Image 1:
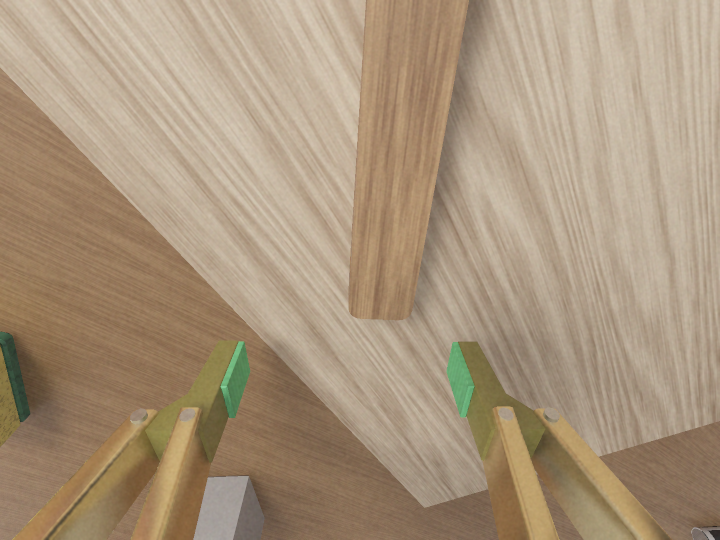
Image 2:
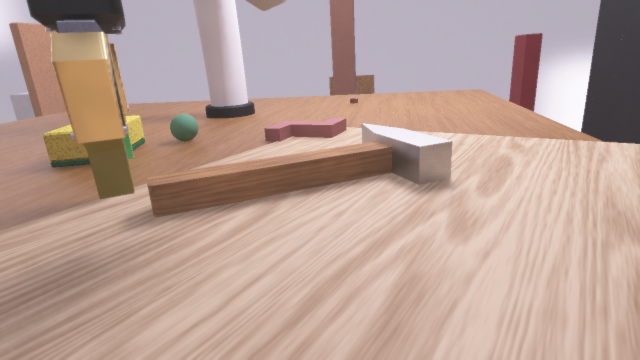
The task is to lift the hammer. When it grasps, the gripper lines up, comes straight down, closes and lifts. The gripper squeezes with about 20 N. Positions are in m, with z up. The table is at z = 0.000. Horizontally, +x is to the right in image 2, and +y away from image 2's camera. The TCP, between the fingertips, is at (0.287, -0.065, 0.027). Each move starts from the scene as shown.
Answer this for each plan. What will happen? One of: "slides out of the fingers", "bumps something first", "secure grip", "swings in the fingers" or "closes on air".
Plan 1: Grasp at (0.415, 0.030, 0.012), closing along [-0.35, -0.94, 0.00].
bumps something first
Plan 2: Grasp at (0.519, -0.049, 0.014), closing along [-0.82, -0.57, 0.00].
closes on air
